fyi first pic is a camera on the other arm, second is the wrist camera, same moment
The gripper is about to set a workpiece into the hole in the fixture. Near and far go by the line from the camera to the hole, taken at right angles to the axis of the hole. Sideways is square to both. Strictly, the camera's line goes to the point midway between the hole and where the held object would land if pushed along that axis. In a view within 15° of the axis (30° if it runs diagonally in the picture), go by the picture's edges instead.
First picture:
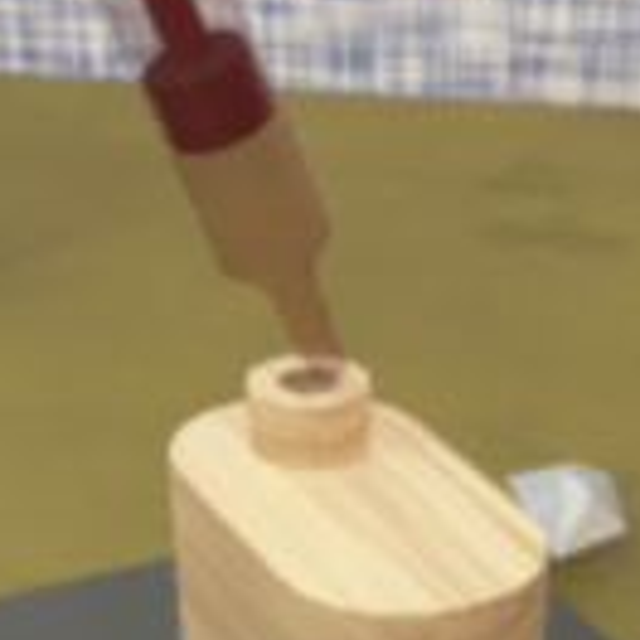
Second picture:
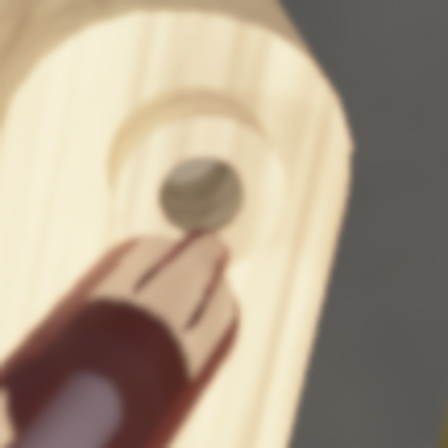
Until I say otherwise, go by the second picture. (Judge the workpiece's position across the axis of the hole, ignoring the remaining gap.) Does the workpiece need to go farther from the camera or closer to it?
Closer to the camera, by 3.2 mm.

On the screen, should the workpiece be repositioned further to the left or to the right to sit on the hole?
It should be repositioned further to the right.

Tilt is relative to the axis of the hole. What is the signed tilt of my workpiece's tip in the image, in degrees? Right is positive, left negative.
17°

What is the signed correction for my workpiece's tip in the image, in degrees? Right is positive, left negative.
-17°

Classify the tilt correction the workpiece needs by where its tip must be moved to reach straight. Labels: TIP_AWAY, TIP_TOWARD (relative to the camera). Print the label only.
TIP_TOWARD

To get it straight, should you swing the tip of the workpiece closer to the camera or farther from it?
closer
